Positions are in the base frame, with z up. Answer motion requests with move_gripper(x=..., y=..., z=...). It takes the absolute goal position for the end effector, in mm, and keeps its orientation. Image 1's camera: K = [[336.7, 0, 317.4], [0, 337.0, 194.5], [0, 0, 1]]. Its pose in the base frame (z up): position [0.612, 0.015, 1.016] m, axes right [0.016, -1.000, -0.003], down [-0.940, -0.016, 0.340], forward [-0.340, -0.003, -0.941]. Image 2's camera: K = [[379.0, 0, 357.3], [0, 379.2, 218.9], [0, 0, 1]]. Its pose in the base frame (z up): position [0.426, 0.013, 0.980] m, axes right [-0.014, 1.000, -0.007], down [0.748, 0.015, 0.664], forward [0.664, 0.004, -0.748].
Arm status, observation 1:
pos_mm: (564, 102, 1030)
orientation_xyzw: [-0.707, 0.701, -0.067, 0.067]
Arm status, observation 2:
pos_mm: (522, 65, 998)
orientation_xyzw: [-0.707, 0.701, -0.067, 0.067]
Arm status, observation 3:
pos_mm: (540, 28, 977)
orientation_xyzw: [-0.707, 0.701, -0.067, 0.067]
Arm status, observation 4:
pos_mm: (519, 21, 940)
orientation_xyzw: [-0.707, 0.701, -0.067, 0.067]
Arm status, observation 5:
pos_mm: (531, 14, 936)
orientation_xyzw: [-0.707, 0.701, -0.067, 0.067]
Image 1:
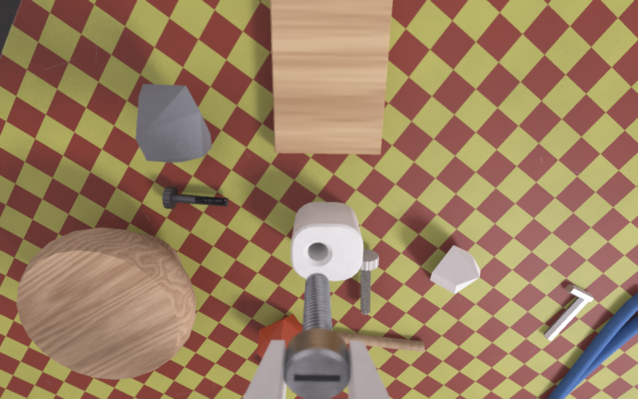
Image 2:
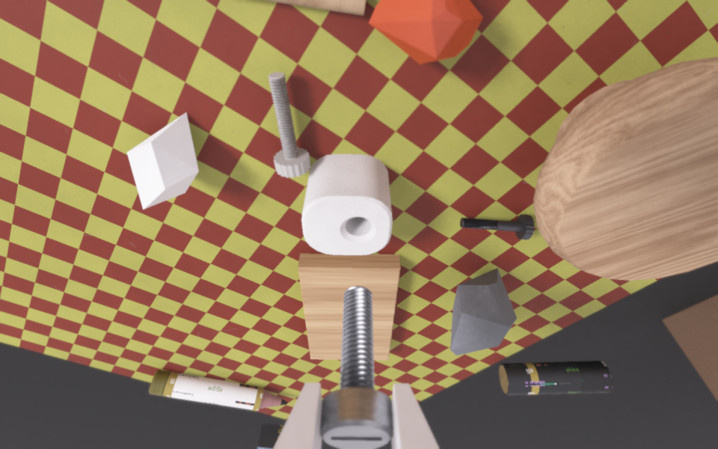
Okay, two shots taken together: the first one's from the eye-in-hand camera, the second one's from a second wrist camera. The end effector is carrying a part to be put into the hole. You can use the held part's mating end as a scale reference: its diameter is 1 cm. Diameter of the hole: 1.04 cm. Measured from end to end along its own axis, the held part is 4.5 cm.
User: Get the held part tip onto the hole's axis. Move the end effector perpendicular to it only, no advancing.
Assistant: move_gripper(x=528, y=14, z=936)

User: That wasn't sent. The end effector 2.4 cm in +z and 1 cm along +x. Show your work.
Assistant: Now at (531, 14, 936)
Move by (10, 0, 24)
x: 531 + 10 = 541
y: 14 + 0 = 14
z: 936 + 24 = 960
Final answer: move_gripper(x=541, y=14, z=960)

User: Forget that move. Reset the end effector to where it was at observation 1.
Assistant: move_gripper(x=564, y=102, z=1030)
